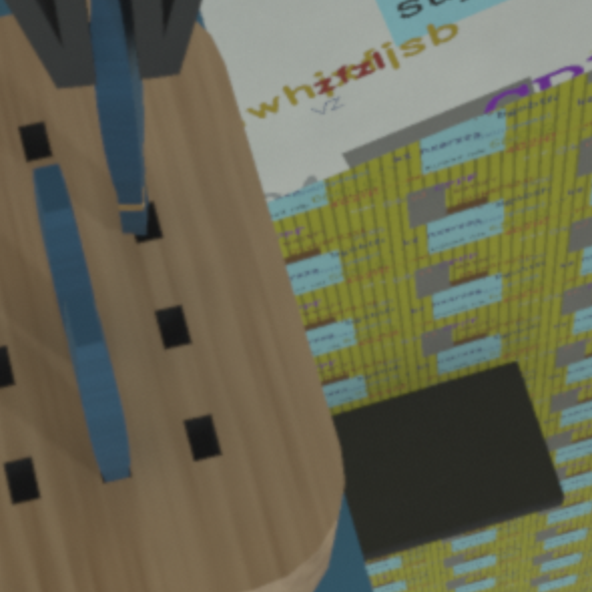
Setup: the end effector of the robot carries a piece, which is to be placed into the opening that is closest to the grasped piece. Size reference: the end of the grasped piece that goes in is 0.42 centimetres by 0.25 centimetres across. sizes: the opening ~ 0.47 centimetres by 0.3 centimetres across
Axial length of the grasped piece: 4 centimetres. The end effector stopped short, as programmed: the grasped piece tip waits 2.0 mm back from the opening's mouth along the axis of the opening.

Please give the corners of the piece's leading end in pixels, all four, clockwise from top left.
(124, 199), (148, 200), (146, 235), (122, 234)
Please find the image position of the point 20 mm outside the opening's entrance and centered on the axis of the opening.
(133, 118)
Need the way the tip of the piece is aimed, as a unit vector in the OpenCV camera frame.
[0.02, 0.35, 0.94]
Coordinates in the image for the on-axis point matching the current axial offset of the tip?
(144, 213)
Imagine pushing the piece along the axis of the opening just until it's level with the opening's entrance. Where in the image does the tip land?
(136, 226)
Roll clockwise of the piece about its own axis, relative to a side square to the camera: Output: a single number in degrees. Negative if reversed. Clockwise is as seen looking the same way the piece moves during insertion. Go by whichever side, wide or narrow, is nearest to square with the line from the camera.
+10
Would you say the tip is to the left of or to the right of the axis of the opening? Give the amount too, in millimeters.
Left, 1.0 mm
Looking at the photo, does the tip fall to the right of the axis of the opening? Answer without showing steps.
No
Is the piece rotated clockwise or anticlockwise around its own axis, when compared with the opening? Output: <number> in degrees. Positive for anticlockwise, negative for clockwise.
-17
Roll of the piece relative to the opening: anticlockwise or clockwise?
Clockwise
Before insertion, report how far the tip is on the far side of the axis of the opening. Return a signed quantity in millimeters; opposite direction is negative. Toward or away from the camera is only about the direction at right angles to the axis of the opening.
-0.4
